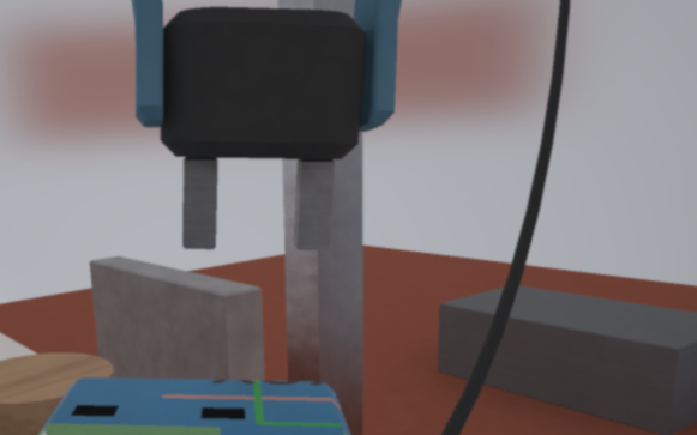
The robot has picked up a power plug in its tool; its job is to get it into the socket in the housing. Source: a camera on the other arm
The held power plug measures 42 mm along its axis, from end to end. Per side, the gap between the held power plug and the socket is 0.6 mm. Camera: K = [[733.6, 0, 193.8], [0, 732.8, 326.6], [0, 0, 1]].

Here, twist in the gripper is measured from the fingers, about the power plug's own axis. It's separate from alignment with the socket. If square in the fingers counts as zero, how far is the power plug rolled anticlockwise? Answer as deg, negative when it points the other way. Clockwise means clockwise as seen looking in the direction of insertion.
-2

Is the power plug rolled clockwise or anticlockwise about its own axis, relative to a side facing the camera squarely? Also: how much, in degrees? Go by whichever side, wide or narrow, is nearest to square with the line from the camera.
8° anticlockwise

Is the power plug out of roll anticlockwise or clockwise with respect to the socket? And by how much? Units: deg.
7° anticlockwise

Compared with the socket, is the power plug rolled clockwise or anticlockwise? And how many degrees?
7° anticlockwise

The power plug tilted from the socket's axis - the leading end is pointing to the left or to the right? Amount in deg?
1° left

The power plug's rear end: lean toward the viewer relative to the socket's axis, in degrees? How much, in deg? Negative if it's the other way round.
-1

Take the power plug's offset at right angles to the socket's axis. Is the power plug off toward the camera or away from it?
away

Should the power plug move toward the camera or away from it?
toward
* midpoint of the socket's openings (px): [158, 412]
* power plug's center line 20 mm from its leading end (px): [258, 143]
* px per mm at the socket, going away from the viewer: 2.2
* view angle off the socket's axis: 69°
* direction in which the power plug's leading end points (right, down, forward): [-0.02, 0.97, 0.24]
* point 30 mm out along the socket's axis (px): [156, 237]
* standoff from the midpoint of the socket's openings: 24.3 mm
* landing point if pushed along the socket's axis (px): [252, 367]
